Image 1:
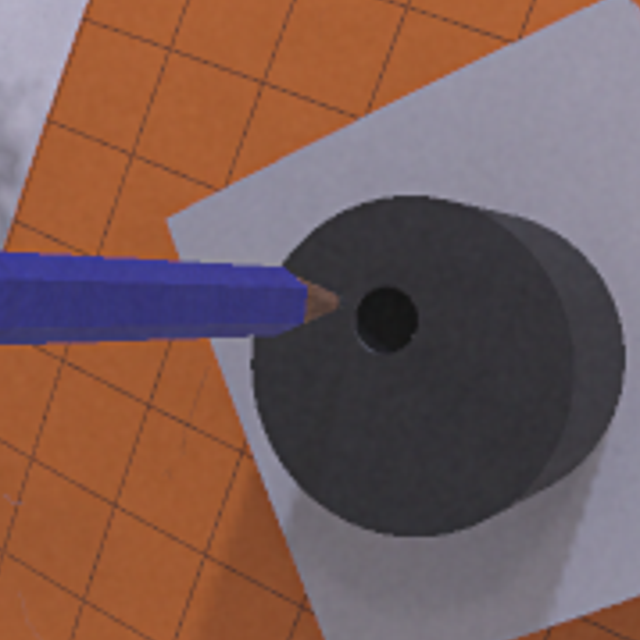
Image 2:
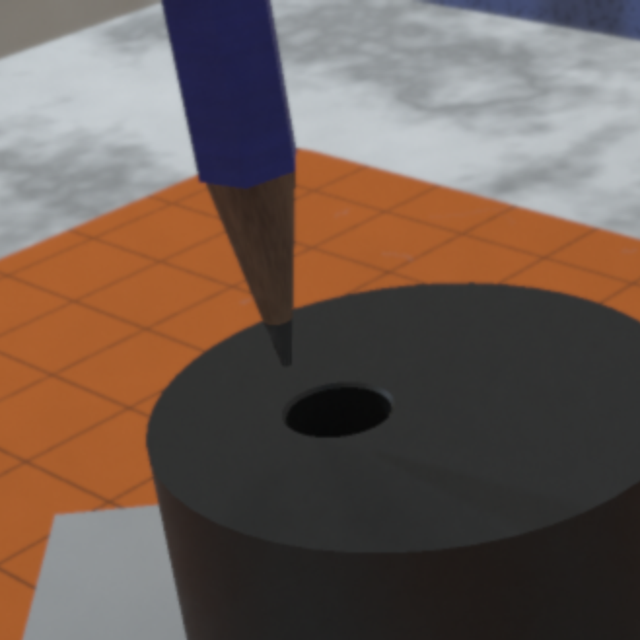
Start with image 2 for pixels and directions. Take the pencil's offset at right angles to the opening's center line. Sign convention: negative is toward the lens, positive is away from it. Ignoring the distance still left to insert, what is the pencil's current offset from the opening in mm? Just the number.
-2.0

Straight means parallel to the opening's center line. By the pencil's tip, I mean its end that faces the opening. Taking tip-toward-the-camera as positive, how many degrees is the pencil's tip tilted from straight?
-3 degrees

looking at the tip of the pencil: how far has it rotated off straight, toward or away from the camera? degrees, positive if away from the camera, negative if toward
+3°

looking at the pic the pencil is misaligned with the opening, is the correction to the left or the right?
to the right

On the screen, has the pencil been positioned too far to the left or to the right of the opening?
It has been positioned too far to the left.

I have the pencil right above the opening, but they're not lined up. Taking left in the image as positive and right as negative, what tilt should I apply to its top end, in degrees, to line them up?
-2°

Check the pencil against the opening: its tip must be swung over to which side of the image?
Left

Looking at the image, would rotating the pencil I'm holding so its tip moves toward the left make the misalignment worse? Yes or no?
No
